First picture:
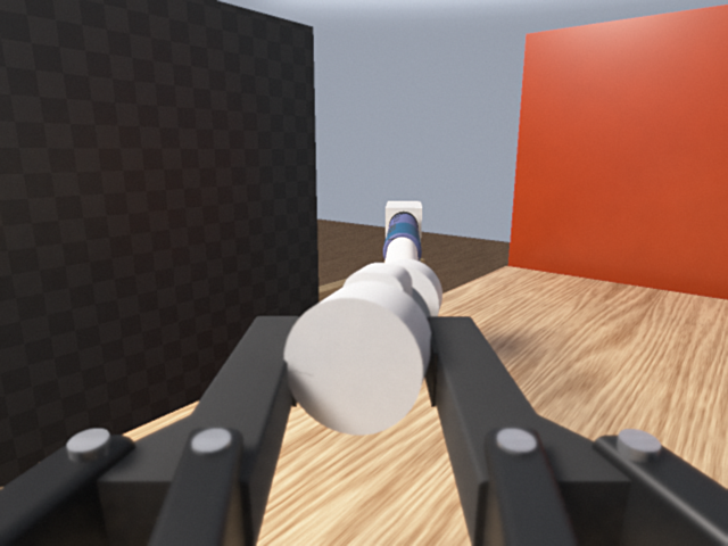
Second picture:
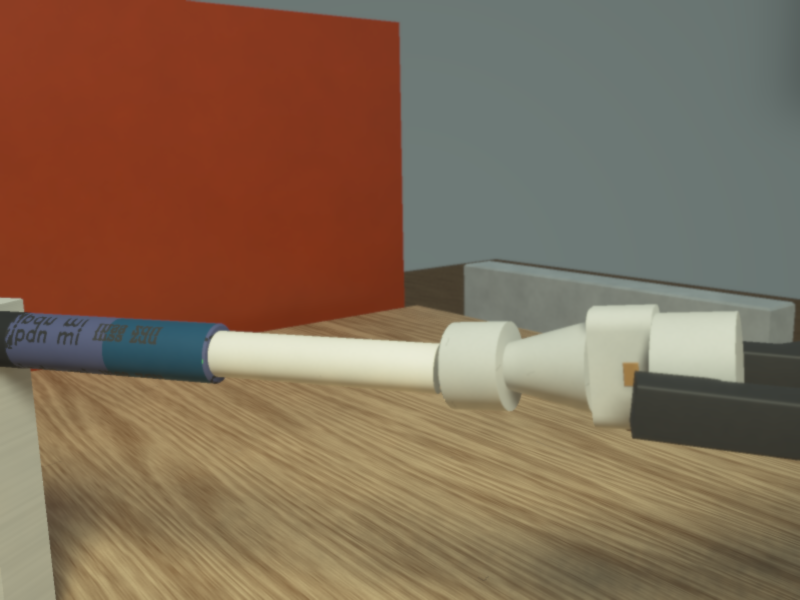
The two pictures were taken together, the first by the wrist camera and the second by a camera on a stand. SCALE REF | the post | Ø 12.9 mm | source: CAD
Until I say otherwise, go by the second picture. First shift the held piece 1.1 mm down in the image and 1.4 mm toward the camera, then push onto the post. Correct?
Not yet. Tilt the held piece's rear end 3 deg down in the image and 9 deg away from the camera, pivoting on its leading end. Then make that move, and guide it straight on.
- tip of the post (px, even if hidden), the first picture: (400, 293)
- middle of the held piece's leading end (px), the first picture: (406, 294)
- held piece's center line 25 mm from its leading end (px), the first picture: (392, 313)
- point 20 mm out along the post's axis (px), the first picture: (399, 314)
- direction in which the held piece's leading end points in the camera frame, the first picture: [0.22, -0.14, 0.96]
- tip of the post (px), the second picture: (439, 368)
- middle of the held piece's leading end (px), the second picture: (454, 365)
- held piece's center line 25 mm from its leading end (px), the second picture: (550, 366)
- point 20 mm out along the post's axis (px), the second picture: (517, 374)
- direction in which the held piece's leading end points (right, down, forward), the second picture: [-0.89, 0.03, 0.46]
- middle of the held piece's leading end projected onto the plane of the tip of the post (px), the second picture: (441, 364)
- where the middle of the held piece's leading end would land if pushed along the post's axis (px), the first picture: (406, 291)
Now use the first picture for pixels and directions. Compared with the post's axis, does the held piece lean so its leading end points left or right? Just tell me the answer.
right
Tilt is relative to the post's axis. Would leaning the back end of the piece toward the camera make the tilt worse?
Yes
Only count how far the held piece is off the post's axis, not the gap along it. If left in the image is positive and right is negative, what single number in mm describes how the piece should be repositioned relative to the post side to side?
+1.6 mm
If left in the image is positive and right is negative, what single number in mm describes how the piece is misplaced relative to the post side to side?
-1.6 mm
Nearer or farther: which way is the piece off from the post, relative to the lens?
Nearer
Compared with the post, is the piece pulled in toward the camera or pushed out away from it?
Pulled in
